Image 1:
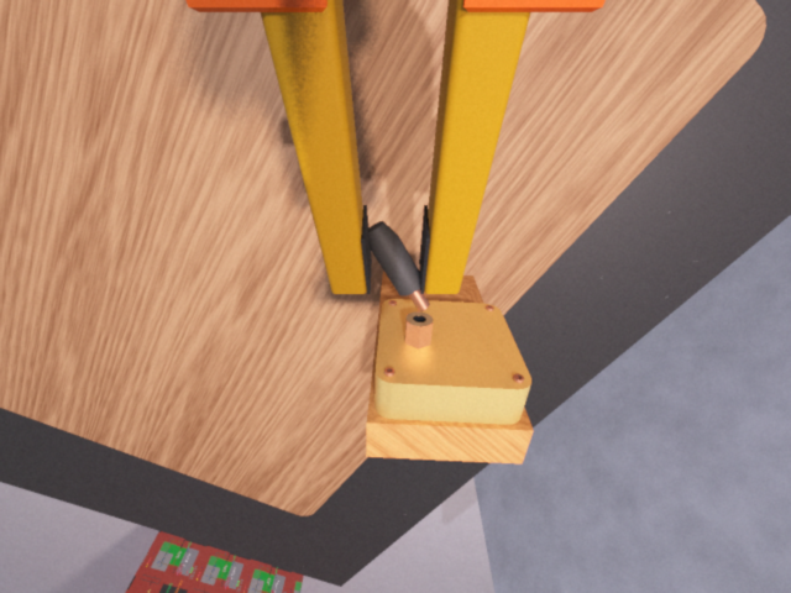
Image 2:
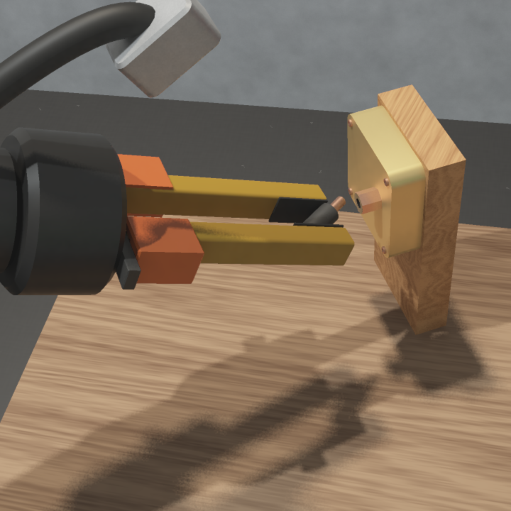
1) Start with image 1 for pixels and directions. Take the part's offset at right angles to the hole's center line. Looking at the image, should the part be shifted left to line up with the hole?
Yes
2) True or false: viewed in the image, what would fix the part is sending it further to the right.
False
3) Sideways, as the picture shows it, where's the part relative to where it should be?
Too far right
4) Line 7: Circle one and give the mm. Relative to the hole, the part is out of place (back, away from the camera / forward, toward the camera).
Forward, toward the camera, 5.0 mm
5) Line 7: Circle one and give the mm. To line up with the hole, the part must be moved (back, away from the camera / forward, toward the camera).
Back, away from the camera, 5.0 mm
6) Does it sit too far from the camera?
No.
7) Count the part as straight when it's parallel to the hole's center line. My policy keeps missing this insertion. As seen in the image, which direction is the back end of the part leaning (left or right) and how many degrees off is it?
Left, 32.2 degrees
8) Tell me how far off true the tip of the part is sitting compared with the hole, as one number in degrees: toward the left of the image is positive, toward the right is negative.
-32.2°
